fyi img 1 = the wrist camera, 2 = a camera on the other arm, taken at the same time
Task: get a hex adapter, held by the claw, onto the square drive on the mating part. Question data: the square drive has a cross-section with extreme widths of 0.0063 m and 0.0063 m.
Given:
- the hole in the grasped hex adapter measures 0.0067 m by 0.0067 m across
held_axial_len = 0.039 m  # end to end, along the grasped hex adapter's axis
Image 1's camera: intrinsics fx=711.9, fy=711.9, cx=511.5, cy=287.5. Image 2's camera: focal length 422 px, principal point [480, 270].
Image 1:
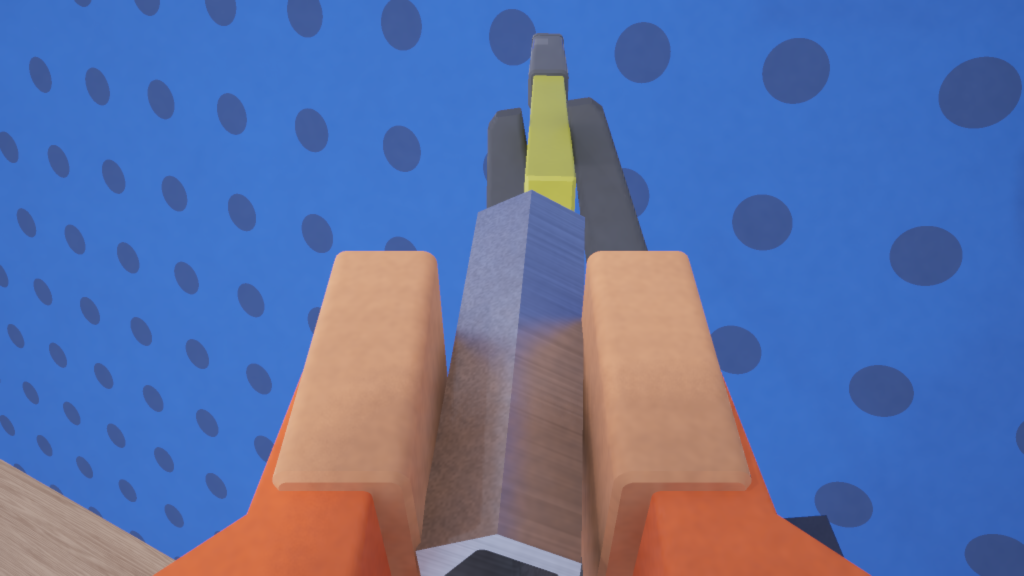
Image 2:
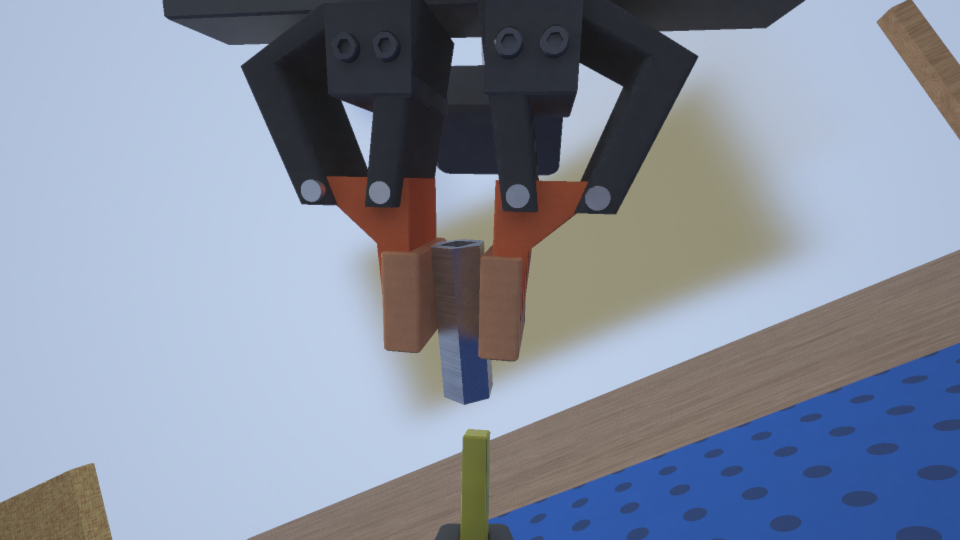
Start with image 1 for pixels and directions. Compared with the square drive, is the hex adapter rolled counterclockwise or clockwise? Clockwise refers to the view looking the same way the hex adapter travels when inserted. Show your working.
Across its leading end, its midline runs from [481, 212] to [577, 260]
Matched to the square drive, that would run from [475, 234] to [587, 239]
So it's rolled about 31° clockwise
Answer: clockwise

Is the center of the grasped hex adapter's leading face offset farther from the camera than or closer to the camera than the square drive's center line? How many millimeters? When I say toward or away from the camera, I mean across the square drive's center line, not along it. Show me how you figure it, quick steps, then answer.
Image 1: leading end at [530, 236], square drive at [549, 201]
Image 2: leading end at [469, 391], square drive at [476, 432]
Let g be the gap along the axis, d the offset away from image 1's camera, and s the offset to the right in image 1
s ≈ -2.2 mm
In image 1 it looks 3.9 mm out along the axis: 0.34 g + 0.94 d + 0.03 s = 3.9
In image 2 it looks 9.9 mm out along the axis: 0.95 g - 0.3 d - 0.04 s = 9.9
Solving: g = 10.5 mm, d = 0.4 mm
Answer: 0.4 mm farther

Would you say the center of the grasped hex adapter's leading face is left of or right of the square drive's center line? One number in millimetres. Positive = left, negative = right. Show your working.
Leading end at [530, 236], square drive at [549, 201]
Gap along the axis ≈ 10.4 mm
Pushed straight on, it lands at [532, 204]
Its miss has a component of 17.3 px left
Scale that way ≈ 8.0 px/mm
Offset = 17.3 / 8.0 = 2.2 mm
Answer: 2.2

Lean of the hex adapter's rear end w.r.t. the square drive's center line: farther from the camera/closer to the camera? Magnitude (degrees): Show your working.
If it were straight, the hex adapter would be seen about 23° from end-on
It's seen about 40° from end-on
Its rear end leans 40 - 23 = 17° farther from the camera, so its leading end points closer to the camera
Answer: 17° farther

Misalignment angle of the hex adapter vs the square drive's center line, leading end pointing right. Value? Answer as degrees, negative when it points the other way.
2

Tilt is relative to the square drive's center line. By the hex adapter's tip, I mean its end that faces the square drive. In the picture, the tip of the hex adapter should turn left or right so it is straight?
left
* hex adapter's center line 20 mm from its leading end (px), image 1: [517, 376]
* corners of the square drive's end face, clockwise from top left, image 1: [528, 180], [572, 181], [570, 222], [527, 221]
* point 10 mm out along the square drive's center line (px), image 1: [550, 232]
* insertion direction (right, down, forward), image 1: [0.04, -0.45, 0.89]
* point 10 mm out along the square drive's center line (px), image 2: [477, 393]
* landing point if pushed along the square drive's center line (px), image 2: [468, 432]
